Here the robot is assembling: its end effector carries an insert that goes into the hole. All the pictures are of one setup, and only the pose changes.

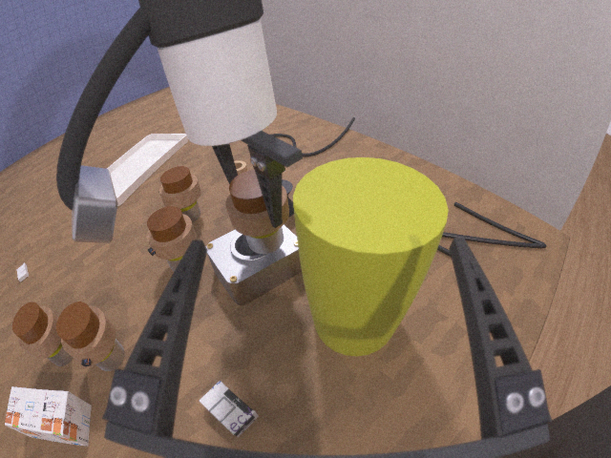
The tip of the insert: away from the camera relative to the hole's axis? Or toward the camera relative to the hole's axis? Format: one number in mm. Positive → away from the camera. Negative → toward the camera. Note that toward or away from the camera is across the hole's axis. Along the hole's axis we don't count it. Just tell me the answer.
-8

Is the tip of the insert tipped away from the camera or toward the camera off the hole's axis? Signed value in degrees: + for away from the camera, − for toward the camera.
2

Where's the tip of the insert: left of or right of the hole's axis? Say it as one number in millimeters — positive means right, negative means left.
13

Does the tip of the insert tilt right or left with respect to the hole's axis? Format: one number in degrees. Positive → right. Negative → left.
2

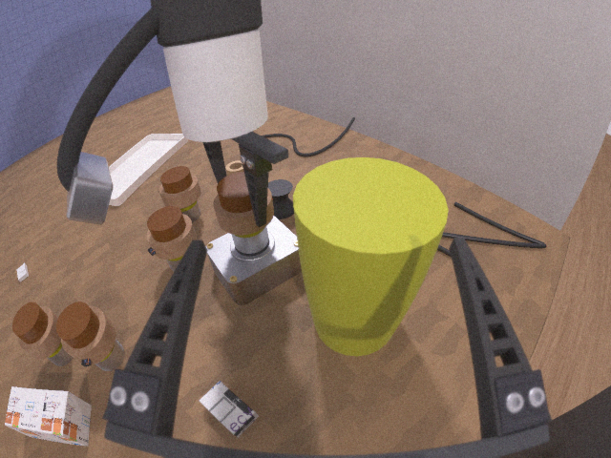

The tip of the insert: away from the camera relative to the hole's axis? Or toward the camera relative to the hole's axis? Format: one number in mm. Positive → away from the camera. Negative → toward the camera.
0

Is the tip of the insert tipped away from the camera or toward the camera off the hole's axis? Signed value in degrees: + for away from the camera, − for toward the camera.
0

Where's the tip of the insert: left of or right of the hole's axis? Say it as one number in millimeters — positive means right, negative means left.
0

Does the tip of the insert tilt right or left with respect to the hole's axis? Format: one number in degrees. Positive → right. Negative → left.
0

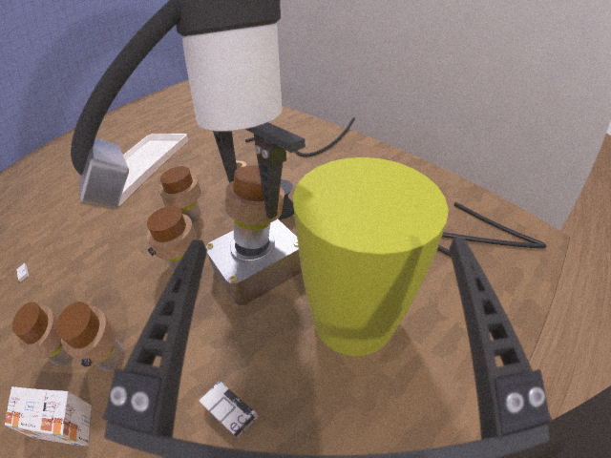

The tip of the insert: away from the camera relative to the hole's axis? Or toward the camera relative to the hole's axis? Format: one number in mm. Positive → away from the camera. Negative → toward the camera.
0

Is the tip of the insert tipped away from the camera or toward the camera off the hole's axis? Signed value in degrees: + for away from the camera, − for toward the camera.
-5

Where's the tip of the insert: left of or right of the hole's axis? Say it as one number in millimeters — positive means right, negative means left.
0

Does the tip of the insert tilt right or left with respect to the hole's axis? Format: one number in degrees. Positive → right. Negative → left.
-14

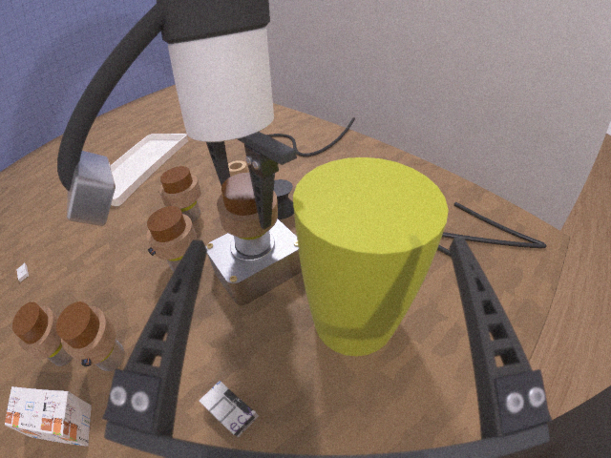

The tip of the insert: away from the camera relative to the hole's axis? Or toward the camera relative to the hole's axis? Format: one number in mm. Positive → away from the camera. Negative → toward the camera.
-3

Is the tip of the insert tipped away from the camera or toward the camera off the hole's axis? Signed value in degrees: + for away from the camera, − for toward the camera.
3

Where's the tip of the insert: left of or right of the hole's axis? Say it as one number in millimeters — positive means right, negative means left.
1

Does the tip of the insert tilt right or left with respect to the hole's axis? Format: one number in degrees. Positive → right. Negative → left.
-3
